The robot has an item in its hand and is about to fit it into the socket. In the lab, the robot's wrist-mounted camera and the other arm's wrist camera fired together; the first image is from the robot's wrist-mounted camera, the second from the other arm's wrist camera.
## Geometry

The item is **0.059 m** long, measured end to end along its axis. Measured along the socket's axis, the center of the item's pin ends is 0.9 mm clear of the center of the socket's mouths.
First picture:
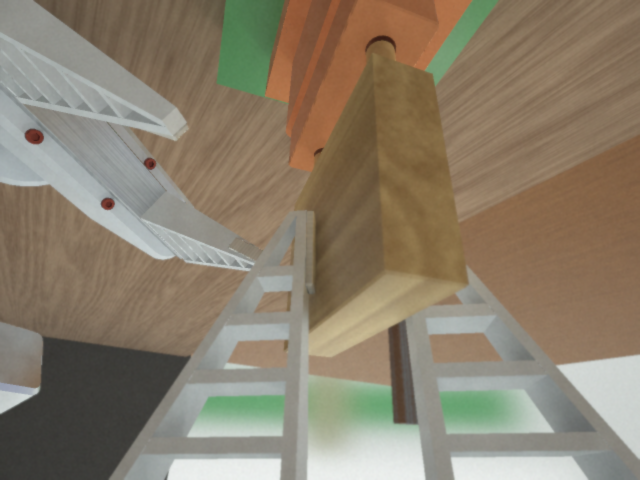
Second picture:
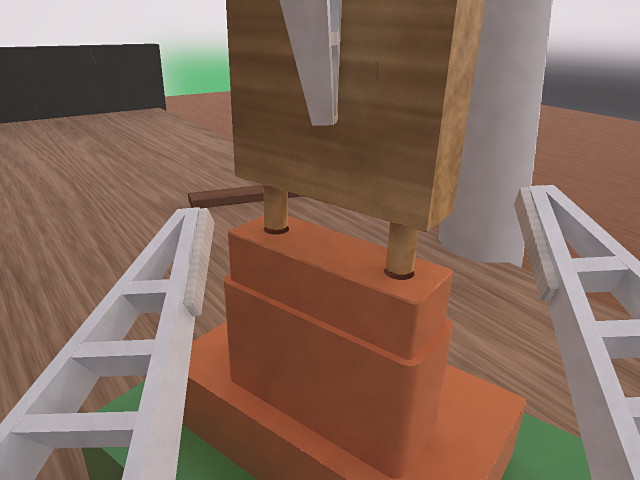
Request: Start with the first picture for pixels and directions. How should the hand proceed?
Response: It's lined up and straight, so guide it straight in.
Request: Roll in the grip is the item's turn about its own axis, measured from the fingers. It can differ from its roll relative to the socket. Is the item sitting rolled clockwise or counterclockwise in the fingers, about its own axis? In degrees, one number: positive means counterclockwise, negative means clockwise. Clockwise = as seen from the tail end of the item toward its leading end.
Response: -25
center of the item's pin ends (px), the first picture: (347, 113)
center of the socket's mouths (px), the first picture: (348, 111)
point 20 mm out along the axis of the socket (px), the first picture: (348, 168)
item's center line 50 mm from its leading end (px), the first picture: (349, 285)
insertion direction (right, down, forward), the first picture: [0.03, -0.88, 0.48]
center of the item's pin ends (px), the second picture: (332, 246)
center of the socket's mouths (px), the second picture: (332, 248)
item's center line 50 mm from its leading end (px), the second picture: (341, 32)
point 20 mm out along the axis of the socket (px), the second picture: (335, 173)
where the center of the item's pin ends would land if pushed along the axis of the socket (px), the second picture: (332, 249)
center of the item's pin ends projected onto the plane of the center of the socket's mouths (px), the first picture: (347, 111)
